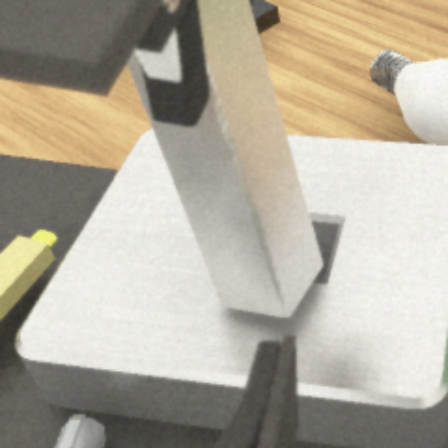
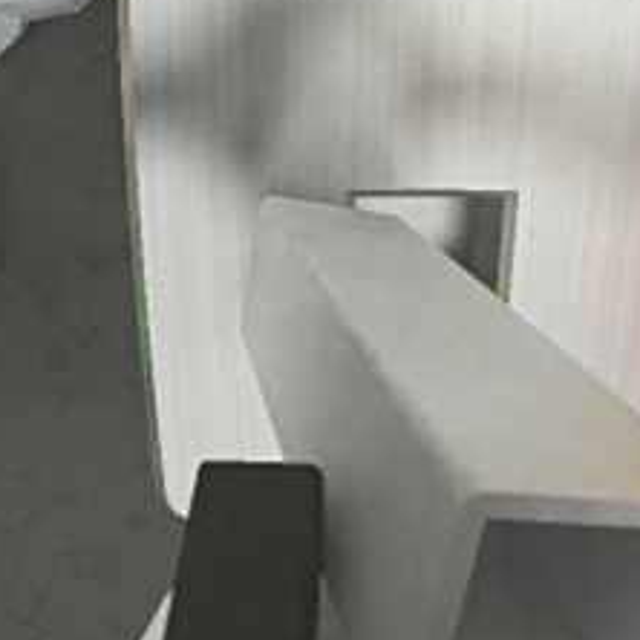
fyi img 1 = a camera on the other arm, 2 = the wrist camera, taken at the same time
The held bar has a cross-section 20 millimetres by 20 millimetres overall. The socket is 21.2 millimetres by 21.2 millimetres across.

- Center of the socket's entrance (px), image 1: (292,244)
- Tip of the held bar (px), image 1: (272,283)
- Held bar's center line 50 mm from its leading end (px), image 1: (214,110)
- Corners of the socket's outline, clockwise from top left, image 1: (264,213), (339,219), (322,279), (242,271)
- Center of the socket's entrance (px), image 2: (429,270)
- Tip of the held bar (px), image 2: (320,275)
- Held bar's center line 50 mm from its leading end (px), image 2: (416,412)
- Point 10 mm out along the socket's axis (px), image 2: (440,300)
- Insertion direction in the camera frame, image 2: [-0.12, -0.49, 0.87]
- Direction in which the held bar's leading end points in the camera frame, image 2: [-0.25, -0.34, 0.91]
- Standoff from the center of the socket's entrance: 2.7 mm
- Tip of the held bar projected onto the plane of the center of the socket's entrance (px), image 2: (319,267)
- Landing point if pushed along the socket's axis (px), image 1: (274,290)
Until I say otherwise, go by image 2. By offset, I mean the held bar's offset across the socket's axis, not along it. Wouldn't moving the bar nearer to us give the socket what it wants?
No
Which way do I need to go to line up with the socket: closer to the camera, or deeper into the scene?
Deeper into the scene.
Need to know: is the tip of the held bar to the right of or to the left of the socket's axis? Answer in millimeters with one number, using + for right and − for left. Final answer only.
-14.9
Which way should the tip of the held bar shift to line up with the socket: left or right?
Right
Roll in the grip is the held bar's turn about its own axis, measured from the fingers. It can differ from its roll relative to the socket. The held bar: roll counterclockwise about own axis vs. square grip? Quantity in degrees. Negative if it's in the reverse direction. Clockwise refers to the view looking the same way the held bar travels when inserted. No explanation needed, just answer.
-9.8
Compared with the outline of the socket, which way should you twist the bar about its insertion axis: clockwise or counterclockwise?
Twist it counterclockwise.
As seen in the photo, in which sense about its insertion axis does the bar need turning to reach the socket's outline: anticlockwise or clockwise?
anticlockwise
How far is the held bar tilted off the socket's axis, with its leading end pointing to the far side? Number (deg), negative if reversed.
6.6
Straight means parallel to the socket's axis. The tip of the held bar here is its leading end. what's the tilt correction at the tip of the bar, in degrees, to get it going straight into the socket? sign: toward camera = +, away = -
+6.6°
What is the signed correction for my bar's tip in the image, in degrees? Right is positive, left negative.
9.0°
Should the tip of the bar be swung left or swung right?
It should be swung right.
